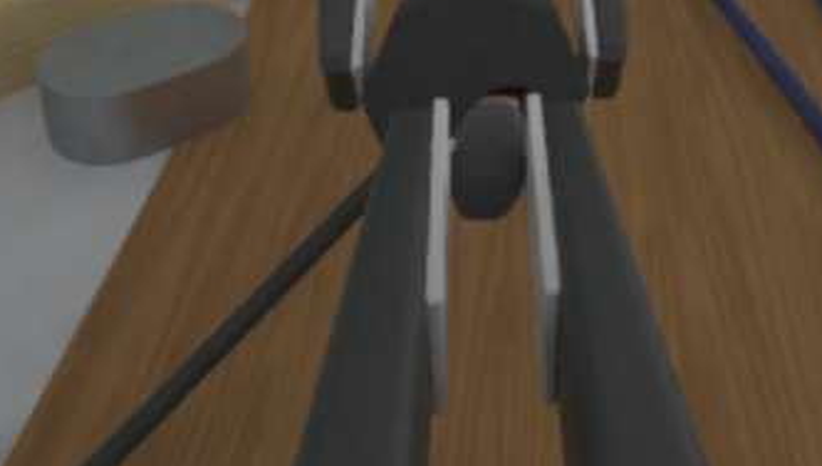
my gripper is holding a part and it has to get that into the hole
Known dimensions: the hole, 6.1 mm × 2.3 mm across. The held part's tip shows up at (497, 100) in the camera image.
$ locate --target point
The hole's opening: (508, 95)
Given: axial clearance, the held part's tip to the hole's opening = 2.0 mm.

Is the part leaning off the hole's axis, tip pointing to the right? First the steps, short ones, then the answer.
Tip at (497, 100)
30 mm back along its center line: (488, 169)
If it were straight, that would be at (504, 166)
The difference has a component of 16.5 px to the left
At about 8.9 px/mm, that's 16.5 / 8.9 = 1.9 mm
Its tail end leans asin(1.9 / 30) = 4° that way, so its tip points to the right
=> Yes
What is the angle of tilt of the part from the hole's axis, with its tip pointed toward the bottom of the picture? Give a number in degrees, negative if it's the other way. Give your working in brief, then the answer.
Tip at (497, 100)
30 mm back along its center line: (488, 169)
If it were straight, that would be at (504, 166)
The difference has a component of 1.8 px toward the bottom of the picture
At about 8.75 px/mm, that's 1.8 / 8.75 = 0.2 mm
Its tail end leans asin(0.2 / 30) = 0° that way
=> 0
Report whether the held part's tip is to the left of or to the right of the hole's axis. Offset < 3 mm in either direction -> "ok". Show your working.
Tip at (497, 100), hole at (508, 95)
Gap along the axis ≈ 2.0 mm
Pushed straight in, it lands at (497, 97)
Its miss has a component of 11.2 px to the left
Scale that way ≈ 6.95 px/mm
Offset = 11.2 / 6.95 = 1.6 mm
=> ok
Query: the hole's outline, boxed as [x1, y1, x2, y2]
[487, 86, 529, 103]
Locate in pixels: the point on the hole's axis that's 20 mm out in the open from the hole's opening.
(514, 134)
